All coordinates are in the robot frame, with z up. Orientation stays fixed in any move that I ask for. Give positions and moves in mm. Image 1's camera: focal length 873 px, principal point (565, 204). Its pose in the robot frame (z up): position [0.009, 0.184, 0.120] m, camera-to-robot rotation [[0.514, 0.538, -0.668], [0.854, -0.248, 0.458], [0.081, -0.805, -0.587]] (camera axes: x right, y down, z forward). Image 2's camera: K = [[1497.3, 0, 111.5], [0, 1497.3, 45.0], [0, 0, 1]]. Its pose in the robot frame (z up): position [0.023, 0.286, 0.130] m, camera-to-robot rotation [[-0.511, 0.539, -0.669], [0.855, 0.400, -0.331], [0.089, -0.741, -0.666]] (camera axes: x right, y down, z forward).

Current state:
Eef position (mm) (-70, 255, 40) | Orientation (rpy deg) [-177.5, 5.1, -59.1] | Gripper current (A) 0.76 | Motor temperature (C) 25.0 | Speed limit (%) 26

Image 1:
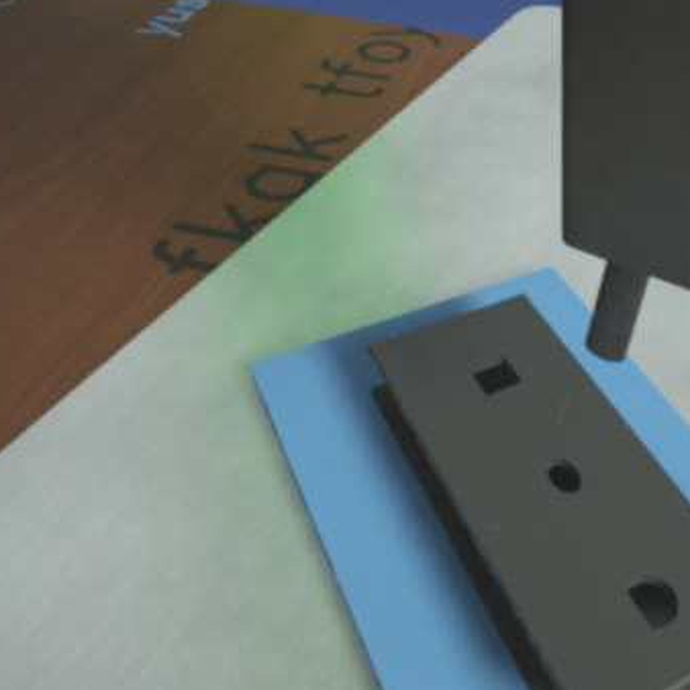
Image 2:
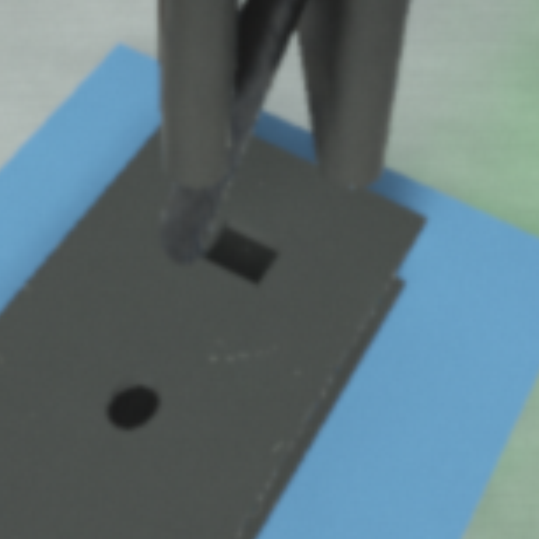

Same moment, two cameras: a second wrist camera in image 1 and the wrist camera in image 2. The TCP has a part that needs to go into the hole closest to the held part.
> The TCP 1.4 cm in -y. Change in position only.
(0, -14, 0)
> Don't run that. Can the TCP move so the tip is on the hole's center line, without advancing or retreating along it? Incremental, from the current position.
(-3, -3, 0)
